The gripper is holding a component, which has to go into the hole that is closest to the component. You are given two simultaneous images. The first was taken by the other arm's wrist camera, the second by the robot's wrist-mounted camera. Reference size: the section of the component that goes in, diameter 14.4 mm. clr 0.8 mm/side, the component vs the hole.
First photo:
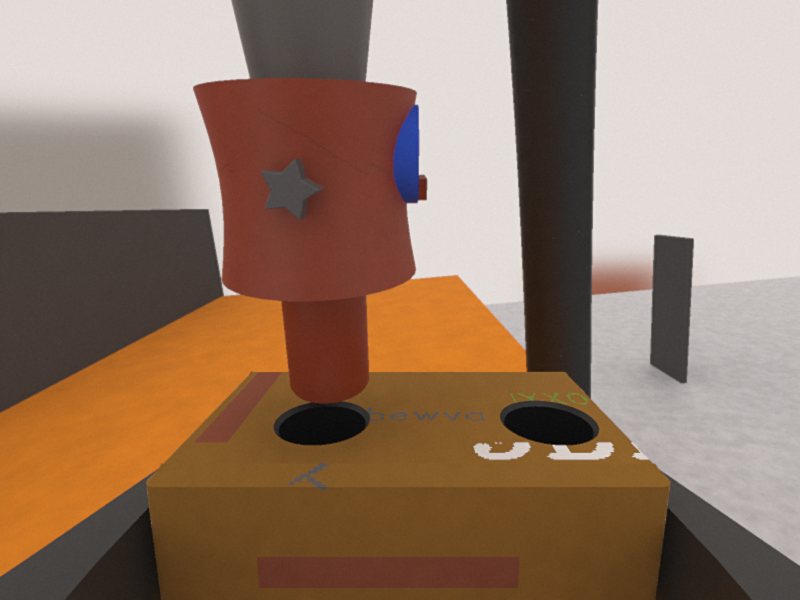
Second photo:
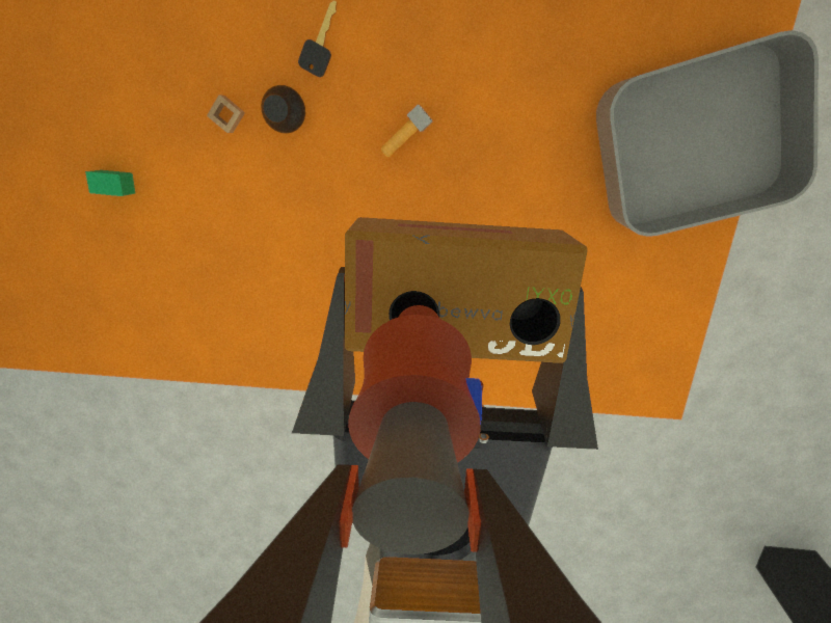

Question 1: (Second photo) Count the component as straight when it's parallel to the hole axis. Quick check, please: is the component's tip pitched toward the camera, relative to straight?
Yes
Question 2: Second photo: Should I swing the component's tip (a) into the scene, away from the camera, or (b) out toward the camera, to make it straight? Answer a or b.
a
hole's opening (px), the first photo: (322, 420)
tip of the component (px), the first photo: (330, 382)
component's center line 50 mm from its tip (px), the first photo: (309, 83)
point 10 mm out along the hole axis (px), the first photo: (320, 370)
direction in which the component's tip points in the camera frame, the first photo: [0.00, 0.94, 0.33]
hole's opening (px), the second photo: (414, 315)
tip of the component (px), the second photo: (418, 323)
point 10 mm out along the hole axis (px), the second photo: (413, 326)
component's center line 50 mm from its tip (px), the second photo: (414, 431)
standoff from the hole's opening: 7.6 mm
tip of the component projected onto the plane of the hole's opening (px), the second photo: (419, 315)
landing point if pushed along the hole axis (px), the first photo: (331, 420)
